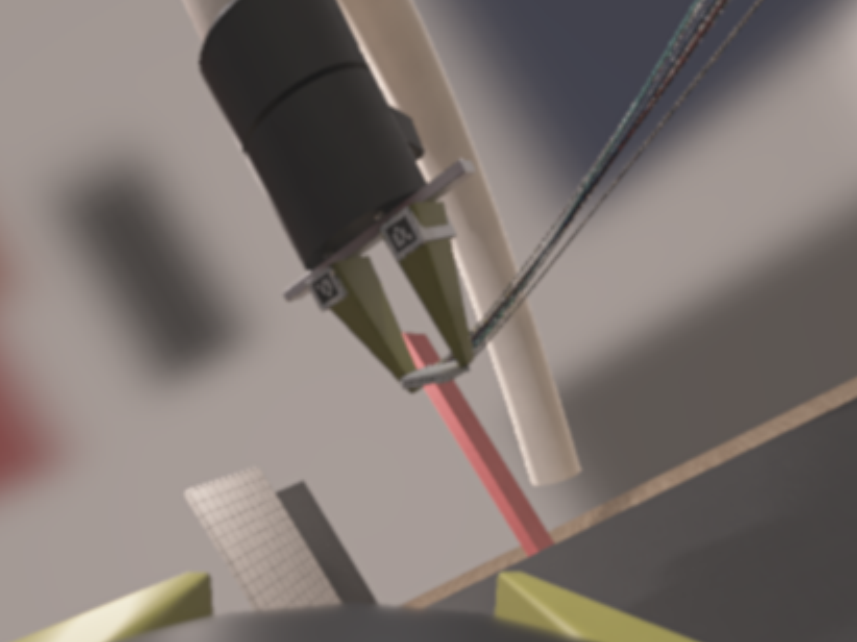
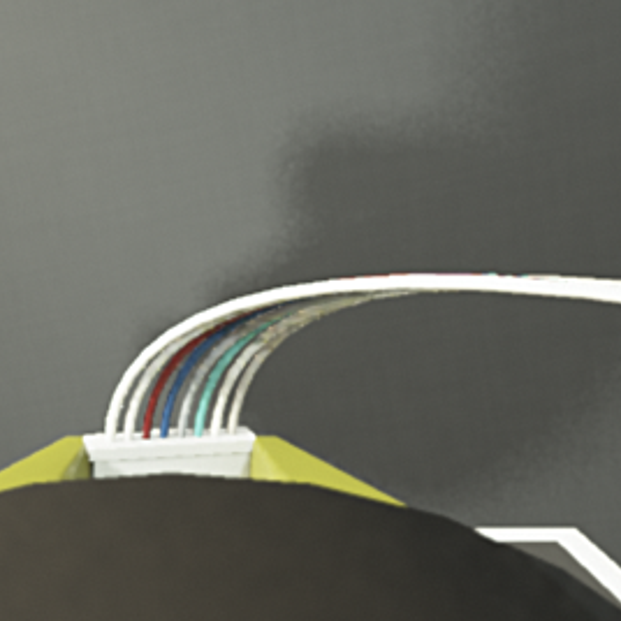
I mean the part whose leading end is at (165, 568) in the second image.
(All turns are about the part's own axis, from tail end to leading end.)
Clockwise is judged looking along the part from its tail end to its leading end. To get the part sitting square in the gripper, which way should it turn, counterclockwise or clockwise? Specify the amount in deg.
Clockwise, 16°

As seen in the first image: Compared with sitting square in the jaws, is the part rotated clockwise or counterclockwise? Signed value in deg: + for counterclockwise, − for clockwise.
-16

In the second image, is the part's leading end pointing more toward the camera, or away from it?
Away
